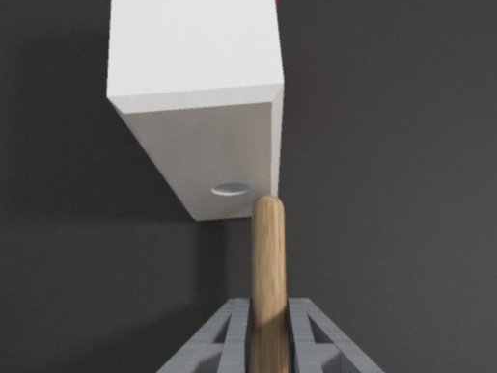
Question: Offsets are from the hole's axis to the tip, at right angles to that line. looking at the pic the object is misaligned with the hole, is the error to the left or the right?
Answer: to the right
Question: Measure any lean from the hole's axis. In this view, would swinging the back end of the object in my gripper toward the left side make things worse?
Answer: Yes
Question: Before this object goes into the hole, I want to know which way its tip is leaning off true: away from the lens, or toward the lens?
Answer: Toward the lens
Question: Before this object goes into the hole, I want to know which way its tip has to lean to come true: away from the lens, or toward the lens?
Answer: Away from the lens
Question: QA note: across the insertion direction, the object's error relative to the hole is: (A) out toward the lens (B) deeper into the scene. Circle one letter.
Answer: B
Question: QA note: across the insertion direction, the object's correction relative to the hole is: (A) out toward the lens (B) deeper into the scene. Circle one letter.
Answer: A
